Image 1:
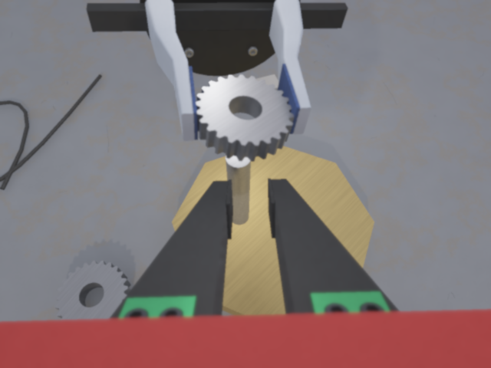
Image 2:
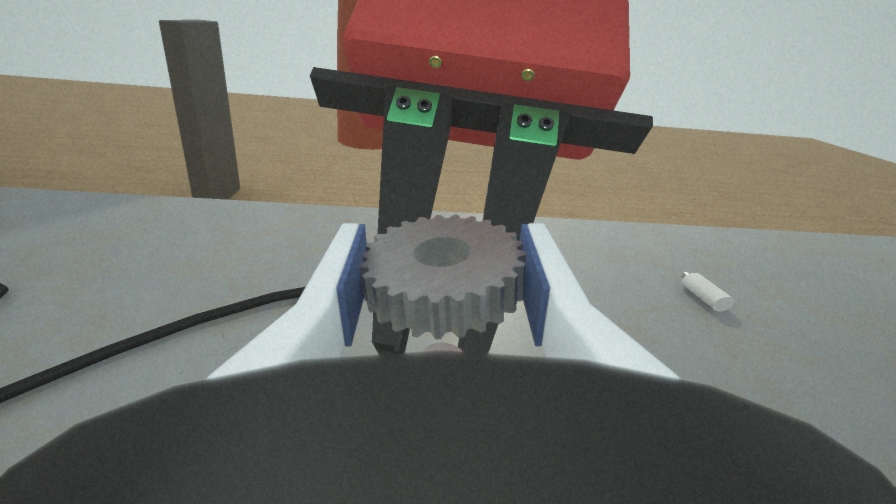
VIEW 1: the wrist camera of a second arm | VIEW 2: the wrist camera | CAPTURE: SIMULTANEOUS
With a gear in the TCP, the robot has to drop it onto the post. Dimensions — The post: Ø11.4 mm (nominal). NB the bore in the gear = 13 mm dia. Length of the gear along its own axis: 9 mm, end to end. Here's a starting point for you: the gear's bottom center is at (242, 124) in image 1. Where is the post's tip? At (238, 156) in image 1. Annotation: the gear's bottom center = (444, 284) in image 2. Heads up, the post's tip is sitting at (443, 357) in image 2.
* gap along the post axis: 21.9 mm
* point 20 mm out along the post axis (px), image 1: (237, 127)
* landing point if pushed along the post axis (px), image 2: (436, 355)
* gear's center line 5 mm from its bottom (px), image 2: (443, 266)
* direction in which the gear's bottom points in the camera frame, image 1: [-0.14, 0.57, 0.81]

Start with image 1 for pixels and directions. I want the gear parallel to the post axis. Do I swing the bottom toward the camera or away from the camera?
away

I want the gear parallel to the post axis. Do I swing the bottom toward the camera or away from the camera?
away

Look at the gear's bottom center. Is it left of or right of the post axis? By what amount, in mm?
1.8 mm right

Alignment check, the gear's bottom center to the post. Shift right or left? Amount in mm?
1.8 mm left
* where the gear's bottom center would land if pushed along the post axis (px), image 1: (242, 156)
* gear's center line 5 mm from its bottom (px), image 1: (244, 115)

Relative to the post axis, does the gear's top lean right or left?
right

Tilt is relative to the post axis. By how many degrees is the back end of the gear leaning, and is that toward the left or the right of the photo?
7.5°, toward the right.

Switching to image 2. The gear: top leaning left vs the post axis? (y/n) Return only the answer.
yes

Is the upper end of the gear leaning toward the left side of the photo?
Yes
